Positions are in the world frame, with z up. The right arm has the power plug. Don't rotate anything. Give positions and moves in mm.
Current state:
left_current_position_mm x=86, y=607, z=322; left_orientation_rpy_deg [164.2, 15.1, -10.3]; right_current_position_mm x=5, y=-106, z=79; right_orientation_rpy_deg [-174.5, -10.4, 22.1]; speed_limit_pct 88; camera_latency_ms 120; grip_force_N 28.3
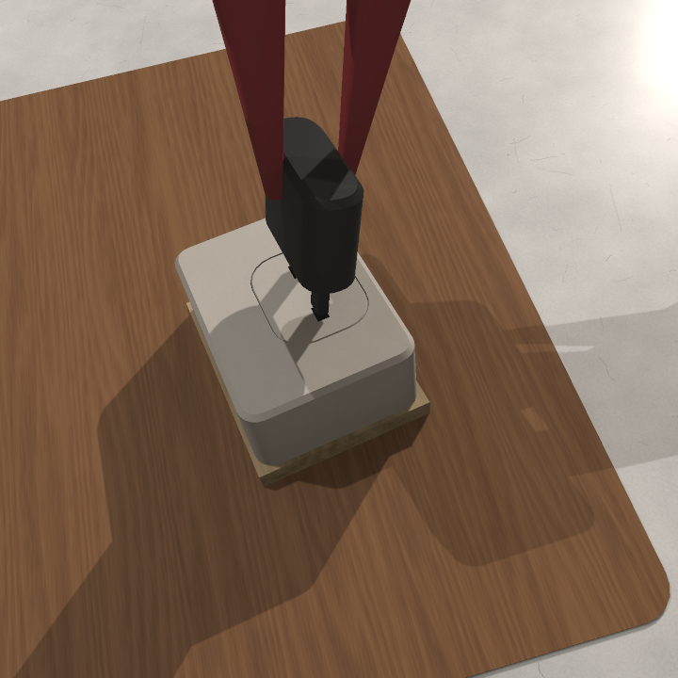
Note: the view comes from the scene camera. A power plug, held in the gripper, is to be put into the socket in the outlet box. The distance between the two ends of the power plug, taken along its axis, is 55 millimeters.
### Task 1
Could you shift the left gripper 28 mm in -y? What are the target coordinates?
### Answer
x=86, y=579, z=322
